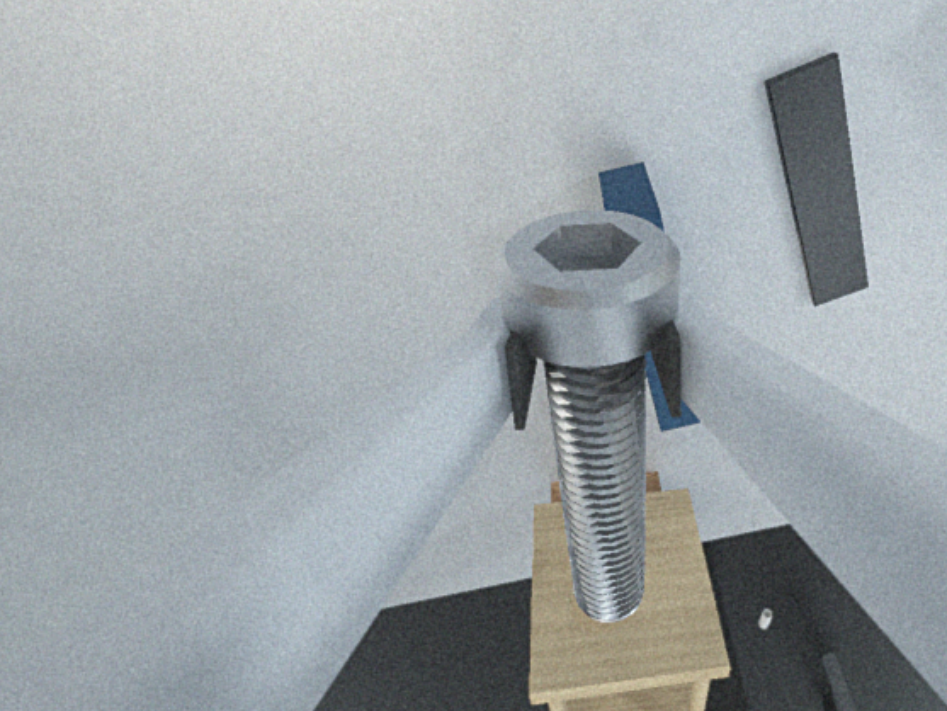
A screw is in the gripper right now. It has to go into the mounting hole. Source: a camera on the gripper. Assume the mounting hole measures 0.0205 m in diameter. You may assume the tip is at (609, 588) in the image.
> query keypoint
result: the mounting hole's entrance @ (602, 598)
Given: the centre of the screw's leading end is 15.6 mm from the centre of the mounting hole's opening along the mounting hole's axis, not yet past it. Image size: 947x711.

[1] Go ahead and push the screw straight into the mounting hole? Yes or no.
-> No. Move the screw 2 mm left and 5 mm to the far side. Then slide it straight in.
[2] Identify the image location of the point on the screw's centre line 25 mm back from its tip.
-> (606, 536)
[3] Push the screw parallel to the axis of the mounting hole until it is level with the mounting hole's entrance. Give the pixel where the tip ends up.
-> (611, 615)
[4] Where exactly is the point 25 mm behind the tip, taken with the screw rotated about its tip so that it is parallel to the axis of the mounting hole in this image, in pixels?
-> (607, 538)
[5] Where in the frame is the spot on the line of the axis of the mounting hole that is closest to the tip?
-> (600, 571)
